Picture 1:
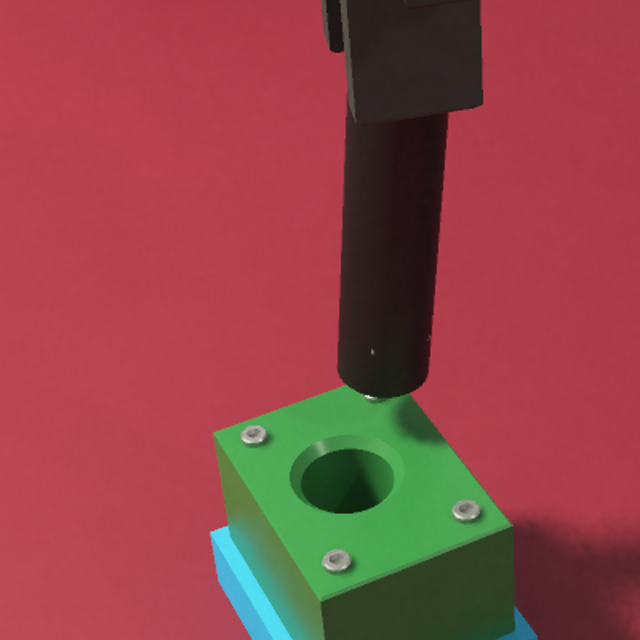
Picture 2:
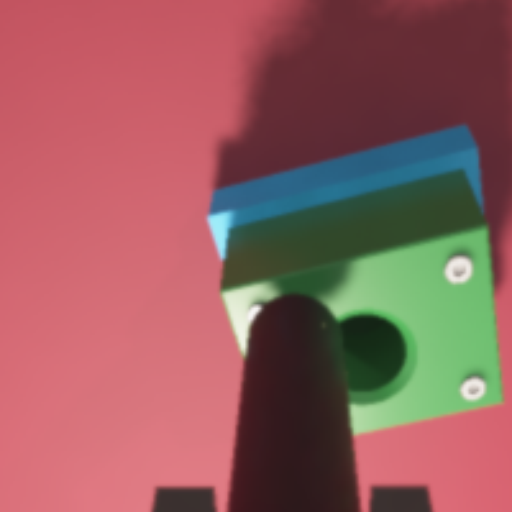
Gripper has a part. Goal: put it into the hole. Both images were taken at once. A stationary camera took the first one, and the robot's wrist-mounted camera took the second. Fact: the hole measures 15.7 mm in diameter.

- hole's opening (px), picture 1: (346, 473)
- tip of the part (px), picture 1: (382, 373)
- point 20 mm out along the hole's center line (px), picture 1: (337, 381)
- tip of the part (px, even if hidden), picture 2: (294, 338)
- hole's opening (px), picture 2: (364, 359)
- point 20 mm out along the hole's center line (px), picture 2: (372, 423)
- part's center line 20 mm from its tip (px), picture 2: (294, 394)
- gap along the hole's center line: 9 mm
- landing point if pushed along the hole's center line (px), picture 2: (294, 310)
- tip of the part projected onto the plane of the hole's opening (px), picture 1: (385, 415)
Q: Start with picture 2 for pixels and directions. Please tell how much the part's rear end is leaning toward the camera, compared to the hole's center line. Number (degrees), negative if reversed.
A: +6
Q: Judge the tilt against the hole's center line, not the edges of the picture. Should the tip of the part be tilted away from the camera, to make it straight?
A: No
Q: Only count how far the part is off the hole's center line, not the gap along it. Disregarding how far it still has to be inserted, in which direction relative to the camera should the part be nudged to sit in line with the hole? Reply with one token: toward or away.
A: away
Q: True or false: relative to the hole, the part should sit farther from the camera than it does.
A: True
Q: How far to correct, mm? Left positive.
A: -12 mm
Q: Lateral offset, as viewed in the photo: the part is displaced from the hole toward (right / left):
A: Left
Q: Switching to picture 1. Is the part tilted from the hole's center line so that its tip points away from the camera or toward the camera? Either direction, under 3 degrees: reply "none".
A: none
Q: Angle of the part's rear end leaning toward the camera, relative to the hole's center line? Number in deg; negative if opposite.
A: -1
